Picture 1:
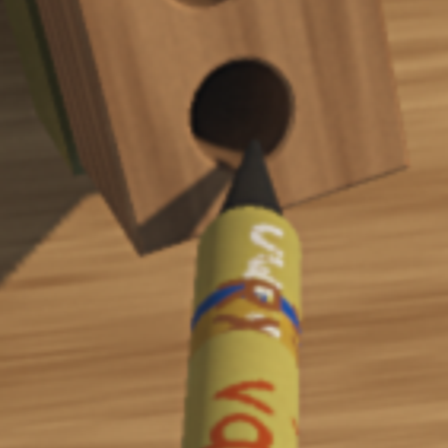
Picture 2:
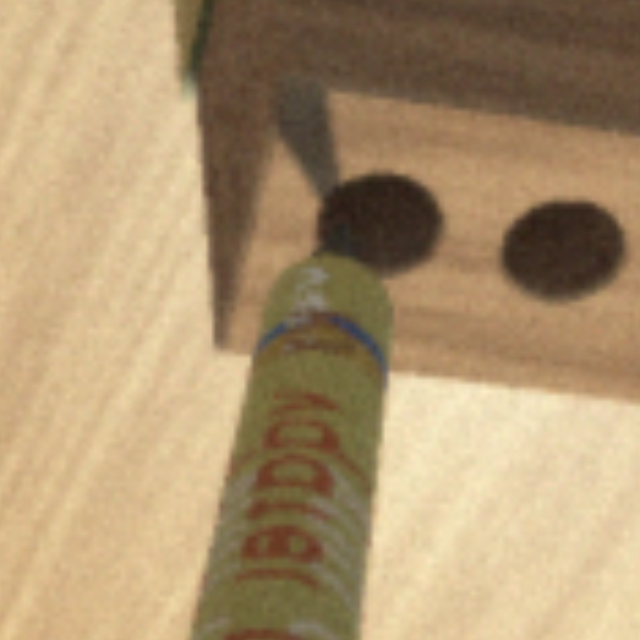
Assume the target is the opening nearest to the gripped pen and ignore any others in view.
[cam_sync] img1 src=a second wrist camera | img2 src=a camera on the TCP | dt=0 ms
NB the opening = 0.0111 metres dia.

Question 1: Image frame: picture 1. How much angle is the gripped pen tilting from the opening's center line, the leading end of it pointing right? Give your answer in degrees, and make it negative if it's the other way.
14
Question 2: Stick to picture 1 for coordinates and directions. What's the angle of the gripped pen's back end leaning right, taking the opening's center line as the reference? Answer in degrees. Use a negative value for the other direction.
-14
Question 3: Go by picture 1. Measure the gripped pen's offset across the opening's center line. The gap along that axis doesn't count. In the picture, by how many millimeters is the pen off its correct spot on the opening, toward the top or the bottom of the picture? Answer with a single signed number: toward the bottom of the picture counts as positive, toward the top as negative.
+3 mm
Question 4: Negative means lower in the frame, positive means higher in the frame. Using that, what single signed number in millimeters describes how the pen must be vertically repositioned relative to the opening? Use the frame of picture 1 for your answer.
+3 mm
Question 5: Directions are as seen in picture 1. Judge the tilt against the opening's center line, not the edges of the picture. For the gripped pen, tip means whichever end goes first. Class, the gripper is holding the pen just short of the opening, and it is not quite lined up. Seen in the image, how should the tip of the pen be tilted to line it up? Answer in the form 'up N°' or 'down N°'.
down 16°
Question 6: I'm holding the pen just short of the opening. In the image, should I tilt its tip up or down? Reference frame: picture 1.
Down
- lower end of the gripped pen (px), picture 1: (254, 143)
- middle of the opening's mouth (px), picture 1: (241, 115)
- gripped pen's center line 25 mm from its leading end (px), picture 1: (247, 274)
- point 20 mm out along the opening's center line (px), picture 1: (286, 163)
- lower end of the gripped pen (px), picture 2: (343, 230)
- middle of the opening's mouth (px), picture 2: (379, 226)
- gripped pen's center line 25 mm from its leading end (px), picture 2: (326, 332)
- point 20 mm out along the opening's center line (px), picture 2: (401, 377)
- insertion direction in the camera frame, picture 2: [-0.01, -0.77, 0.63]
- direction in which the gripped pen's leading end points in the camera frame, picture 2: [0.14, -0.52, 0.84]
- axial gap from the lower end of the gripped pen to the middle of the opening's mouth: 0 mm
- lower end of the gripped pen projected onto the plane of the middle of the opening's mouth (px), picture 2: (342, 227)
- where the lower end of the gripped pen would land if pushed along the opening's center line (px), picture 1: (253, 143)
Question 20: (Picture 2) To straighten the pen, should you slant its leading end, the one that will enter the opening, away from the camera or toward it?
toward
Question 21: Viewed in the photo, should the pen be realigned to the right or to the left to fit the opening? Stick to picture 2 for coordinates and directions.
Right
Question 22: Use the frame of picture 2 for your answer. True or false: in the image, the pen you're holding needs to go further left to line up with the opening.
False
